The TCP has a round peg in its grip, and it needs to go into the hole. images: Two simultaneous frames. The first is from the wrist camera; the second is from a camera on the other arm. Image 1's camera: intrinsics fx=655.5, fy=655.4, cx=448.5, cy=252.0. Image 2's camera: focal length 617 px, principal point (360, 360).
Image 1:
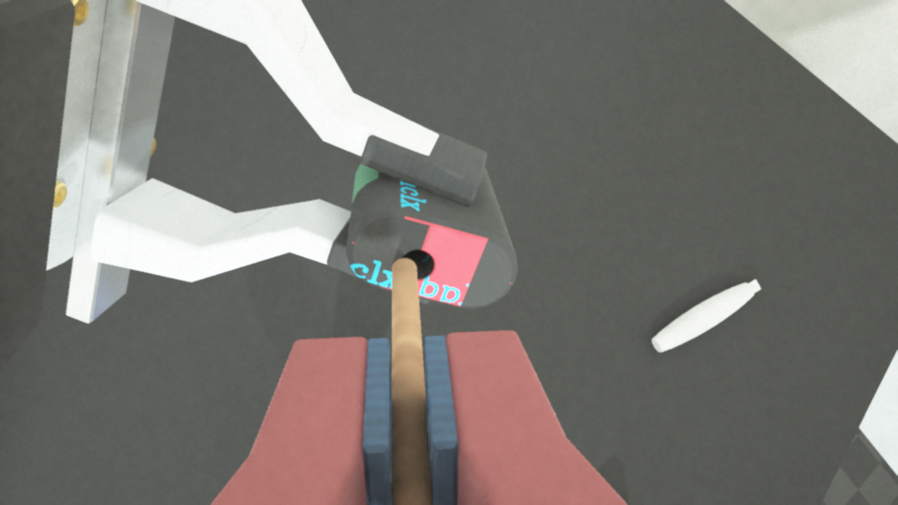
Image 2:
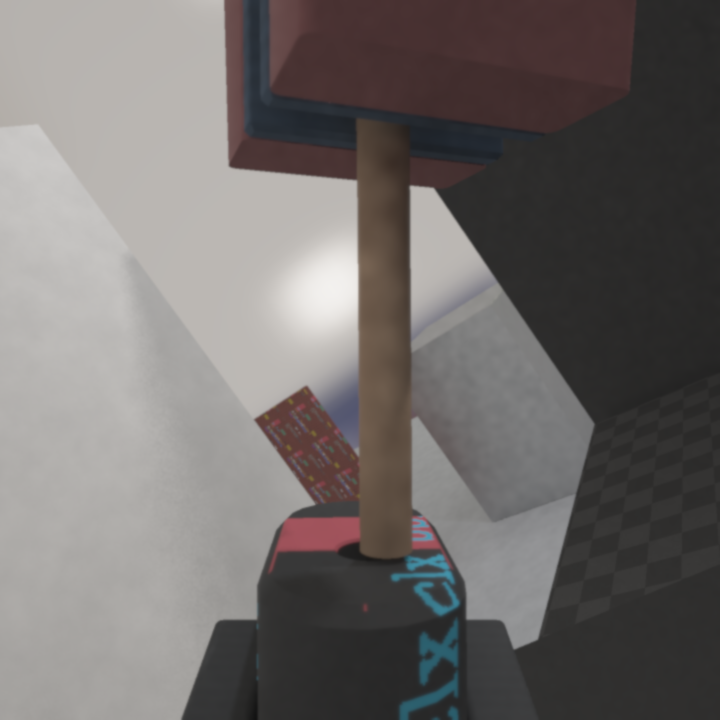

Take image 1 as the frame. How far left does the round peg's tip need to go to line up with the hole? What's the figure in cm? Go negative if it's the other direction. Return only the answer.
-0.23
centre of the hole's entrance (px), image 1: (417, 265)
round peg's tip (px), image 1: (404, 269)
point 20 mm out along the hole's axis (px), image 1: (422, 334)
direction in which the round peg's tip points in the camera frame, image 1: [-0.08, -0.48, 0.87]
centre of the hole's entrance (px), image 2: (372, 548)
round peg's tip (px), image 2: (386, 549)
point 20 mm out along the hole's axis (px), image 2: (370, 310)
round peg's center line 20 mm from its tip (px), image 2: (384, 302)
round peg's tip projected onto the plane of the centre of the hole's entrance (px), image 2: (386, 556)
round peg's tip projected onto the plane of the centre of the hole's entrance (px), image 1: (404, 267)
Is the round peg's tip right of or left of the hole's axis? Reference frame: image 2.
right
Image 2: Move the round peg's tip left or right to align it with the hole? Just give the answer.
left
